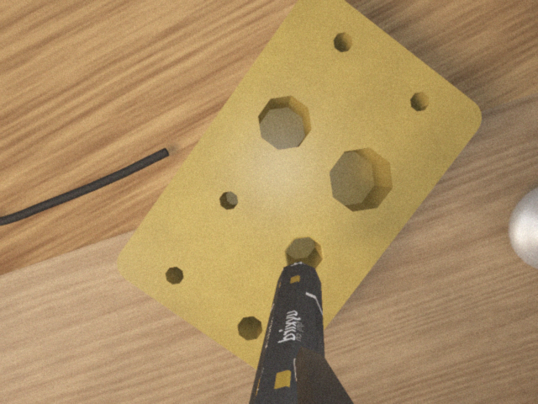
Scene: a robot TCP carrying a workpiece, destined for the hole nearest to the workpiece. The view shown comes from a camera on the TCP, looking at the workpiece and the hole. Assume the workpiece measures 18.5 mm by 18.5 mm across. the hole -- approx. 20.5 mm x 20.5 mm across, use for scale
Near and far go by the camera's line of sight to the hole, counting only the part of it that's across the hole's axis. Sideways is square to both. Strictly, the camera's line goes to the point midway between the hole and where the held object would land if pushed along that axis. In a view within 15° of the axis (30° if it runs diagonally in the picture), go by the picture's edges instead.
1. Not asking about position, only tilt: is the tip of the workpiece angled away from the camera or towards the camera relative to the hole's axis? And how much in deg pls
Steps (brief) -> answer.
Tip at (299,281)
50 mm back along its center line: (292,352)
If it were straight, that would be at (315,332)
The difference has a component of 11.6 px away from the camera
At about 3.07 px/mm, that's 11.6 / 3.07 = 3.8 mm
Its back end leans asin(3.8 / 50) = 4° that way, so its tip points towards the camera
Answer: 4 degrees towards
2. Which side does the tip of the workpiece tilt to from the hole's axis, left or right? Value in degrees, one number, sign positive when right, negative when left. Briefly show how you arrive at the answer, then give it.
Tip at (299,281)
50 mm back along its center line: (292,352)
If it were straight, that would be at (315,332)
The difference has a component of 28.5 px left
At about 3.19 px/mm, that's 28.5 / 3.19 = 8.9 mm
Its back end leans asin(8.9 / 50) = 10° that way, so its tip points right
Answer: 10
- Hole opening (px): (304,255)
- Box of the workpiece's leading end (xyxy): [279, 263, 319, 299]
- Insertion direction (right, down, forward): [-0.01, -0.08, 1.00]
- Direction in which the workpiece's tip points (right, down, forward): [0.13, -0.22, 0.97]
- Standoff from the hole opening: 40.2 mm
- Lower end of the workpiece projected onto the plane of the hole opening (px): (292,259)
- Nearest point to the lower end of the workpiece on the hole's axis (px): (314,276)
